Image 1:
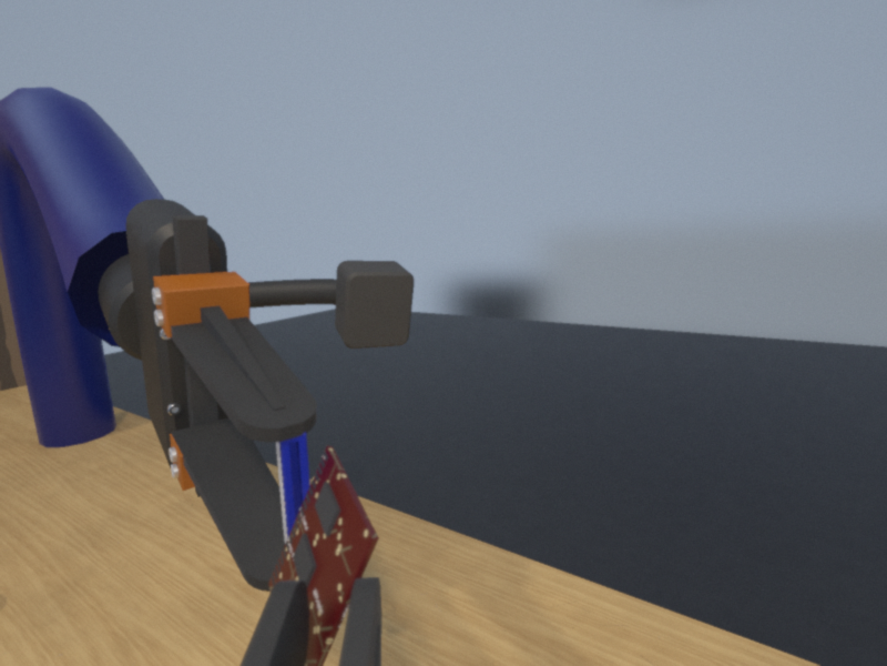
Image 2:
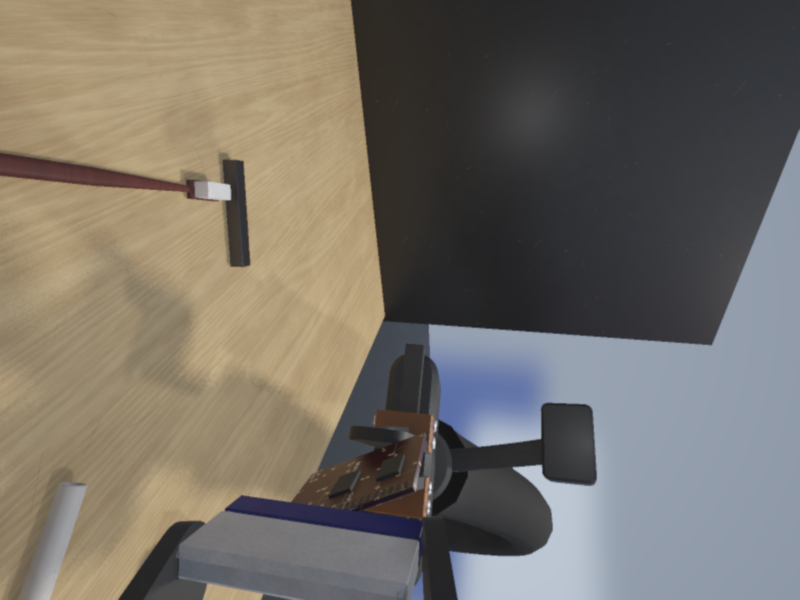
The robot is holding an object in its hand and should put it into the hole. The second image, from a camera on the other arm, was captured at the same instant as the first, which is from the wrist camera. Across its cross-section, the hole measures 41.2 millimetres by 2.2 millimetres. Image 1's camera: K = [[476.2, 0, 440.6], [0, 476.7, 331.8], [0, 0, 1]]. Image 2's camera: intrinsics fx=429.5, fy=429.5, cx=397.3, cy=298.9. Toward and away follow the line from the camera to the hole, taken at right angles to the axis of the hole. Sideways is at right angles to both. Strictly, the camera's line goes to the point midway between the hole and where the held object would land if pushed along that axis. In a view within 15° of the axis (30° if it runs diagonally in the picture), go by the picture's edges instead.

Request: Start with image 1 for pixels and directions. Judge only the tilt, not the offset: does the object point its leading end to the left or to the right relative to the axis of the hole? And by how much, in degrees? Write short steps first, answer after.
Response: Leading end at (300, 515)
30 mm back along its center line: (325, 600)
If it were straight, that would be at (319, 595)
The difference has a component of 4.5 px to the right
At about 5.23 px/mm, that's 4.5 / 5.23 = 0.9 mm
Its back end leans asin(0.9 / 30) = 2° that way, so its leading end points to the left
Final answer: left, 2°

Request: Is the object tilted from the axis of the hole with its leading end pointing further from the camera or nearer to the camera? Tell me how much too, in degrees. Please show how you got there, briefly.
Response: Leading end at (300, 515)
30 mm back along its center line: (325, 600)
If it were straight, that would be at (319, 595)
The difference has a component of 7.7 px further from the camera
At about 3.98 px/mm, that's 7.7 / 3.98 = 1.9 mm
Its back end leans asin(1.9 / 30) = 4° that way, so its leading end points nearer to the camera
Final answer: nearer, 4°

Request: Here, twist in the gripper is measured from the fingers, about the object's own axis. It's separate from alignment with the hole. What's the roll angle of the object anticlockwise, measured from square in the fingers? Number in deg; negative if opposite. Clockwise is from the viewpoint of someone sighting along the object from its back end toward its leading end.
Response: -27

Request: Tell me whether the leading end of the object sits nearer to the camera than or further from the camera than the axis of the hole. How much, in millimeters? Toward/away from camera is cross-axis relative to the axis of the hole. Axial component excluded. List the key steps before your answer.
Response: Image 1: leading end at (300, 515), hole at (299, 513)
Image 2: leading end at (336, 516), hole at (328, 520)
Let g be the gap along the axis, d the offset away from image 1's camera, and s the offset to the right in image 1
s ≈ 0.0 mm
In image 1 it looks 0.4 mm out along the axis: 0.54 g + 0.84 d = 0.4
In image 2 it looks 1.9 mm out along the axis: 0.54 g - 0.35 d + 0.77 s = 1.9
Solving: g = 2.7 mm, d = -1.3 mm
Final answer: nearer, 1.3 mm

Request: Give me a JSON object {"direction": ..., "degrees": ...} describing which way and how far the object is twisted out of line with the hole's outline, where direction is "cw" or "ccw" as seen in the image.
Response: {"direction": "cw", "degrees": 25}

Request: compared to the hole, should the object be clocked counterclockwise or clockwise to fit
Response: counterclockwise
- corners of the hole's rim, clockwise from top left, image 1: (289, 443), (298, 442), (309, 578), (300, 581)
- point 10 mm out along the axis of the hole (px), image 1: (305, 535)
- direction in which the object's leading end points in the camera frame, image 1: [-0.43, -0.26, 0.86]
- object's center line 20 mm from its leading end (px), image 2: (356, 479)
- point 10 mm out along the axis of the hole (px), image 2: (341, 501)
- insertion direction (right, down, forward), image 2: [-0.19, -0.01, -0.98]
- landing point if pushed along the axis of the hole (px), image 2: (333, 521)
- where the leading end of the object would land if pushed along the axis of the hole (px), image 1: (298, 509)

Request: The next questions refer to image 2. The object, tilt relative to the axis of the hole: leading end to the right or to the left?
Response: right

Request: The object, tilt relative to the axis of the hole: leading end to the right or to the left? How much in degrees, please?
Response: right, 4°
